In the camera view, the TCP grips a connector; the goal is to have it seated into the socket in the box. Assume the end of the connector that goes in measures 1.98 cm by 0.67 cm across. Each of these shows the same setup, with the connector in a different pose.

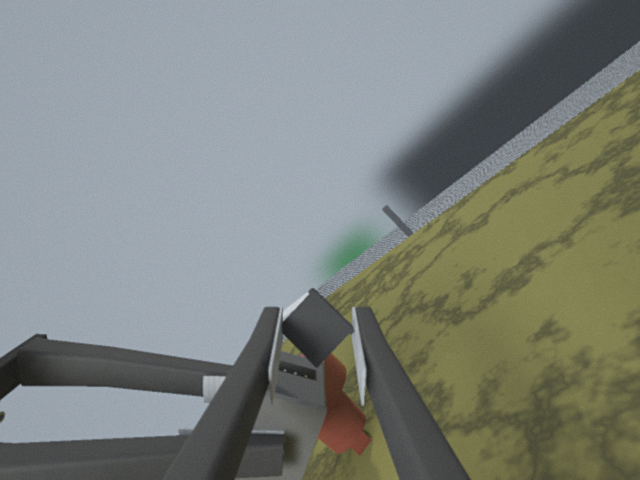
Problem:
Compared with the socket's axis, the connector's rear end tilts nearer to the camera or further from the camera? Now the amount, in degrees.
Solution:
further, 13°
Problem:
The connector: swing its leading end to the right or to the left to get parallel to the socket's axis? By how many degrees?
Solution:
right, 24°
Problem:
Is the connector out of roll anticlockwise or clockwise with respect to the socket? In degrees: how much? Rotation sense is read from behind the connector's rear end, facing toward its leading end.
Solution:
clockwise, 19°
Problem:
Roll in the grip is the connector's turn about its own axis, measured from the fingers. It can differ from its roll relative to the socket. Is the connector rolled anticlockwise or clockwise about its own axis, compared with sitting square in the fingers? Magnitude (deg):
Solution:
clockwise, 11°
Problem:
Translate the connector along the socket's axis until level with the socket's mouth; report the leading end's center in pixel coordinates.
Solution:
(288, 375)

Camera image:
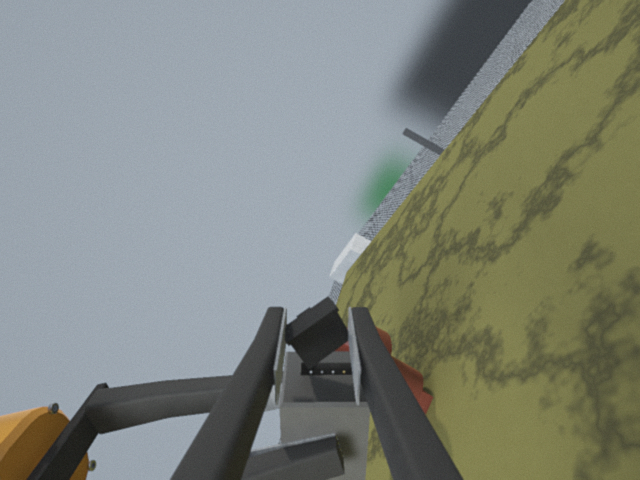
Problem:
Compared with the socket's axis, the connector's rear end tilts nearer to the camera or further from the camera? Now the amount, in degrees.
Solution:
nearer, 19°
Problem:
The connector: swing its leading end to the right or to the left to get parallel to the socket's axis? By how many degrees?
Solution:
left, 22°
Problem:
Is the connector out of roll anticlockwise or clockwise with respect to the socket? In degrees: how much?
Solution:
anticlockwise, 23°
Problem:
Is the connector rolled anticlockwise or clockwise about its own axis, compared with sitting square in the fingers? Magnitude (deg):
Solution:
anticlockwise, 27°
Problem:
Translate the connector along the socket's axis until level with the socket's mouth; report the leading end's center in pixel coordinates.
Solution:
(327, 364)

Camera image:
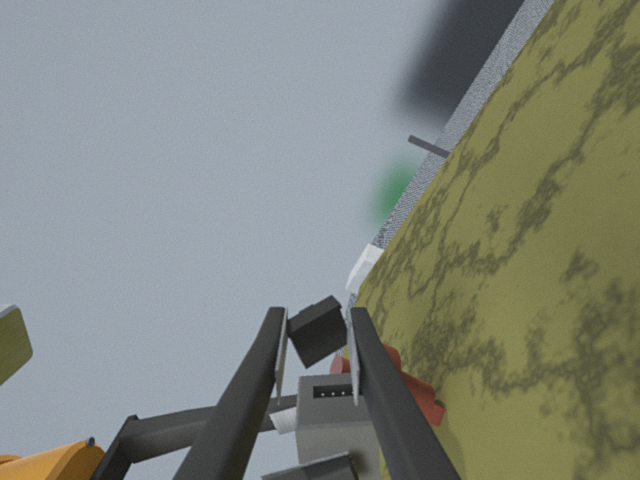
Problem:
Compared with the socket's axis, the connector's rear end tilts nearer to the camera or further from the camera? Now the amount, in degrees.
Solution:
nearer, 10°
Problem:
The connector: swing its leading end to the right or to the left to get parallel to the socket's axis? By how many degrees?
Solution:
left, 13°
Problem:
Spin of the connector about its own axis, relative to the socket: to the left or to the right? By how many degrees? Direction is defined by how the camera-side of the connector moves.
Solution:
right, 24°
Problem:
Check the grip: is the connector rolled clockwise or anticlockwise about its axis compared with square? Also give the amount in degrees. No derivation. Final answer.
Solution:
anticlockwise, 26°
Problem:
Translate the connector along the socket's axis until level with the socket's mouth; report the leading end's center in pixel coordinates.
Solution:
(330, 401)

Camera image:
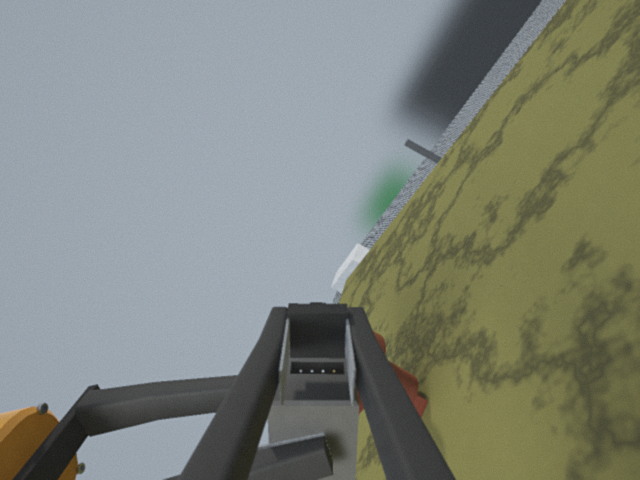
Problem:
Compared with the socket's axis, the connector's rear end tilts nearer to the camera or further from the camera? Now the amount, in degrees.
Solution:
0°
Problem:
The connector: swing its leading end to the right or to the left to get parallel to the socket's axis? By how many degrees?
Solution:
0°
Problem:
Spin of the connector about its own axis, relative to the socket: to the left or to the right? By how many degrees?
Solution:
0°
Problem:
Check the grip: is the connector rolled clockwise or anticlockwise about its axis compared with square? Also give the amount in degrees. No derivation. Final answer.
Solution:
0°
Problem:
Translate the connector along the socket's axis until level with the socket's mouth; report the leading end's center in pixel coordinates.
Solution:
(317, 367)

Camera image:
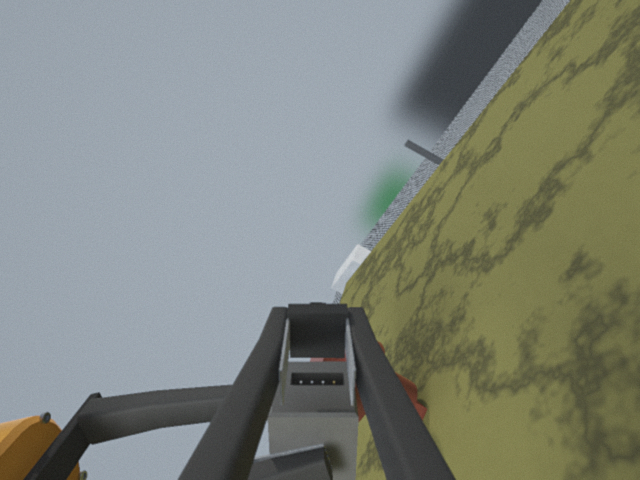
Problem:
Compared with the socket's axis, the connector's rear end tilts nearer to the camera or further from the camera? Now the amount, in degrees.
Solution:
0°
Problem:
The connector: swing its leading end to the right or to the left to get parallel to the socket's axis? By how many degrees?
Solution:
0°
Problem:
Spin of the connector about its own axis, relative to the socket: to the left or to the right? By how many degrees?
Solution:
0°
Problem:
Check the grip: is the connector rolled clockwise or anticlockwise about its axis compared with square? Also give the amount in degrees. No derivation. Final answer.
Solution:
0°
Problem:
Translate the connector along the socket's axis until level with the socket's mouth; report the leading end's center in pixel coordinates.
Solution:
(317, 378)
